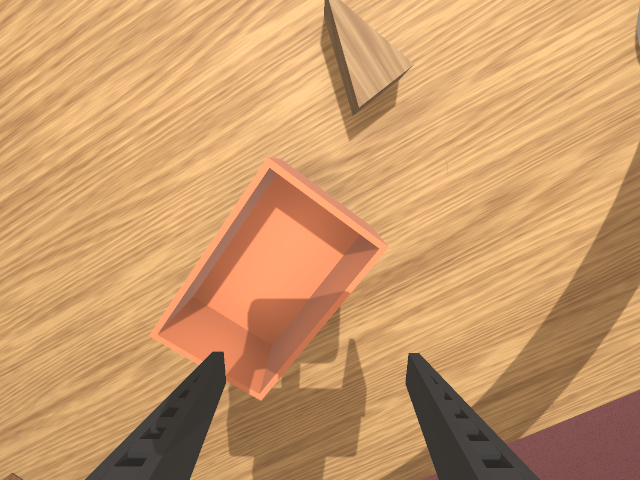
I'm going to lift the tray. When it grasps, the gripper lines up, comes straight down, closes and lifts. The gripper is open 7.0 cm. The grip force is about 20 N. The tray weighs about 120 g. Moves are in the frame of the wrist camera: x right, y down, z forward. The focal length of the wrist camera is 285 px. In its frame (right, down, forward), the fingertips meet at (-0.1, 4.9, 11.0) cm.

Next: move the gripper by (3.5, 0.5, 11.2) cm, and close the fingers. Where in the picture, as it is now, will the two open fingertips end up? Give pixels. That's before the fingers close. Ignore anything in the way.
(318, 308) and (408, 309)

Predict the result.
A finger hits the tray on the way in.

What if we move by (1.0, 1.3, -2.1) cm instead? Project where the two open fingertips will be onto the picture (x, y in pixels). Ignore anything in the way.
(233, 439) and (457, 440)

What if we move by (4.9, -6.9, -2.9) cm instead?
(365, 167) and (610, 171)
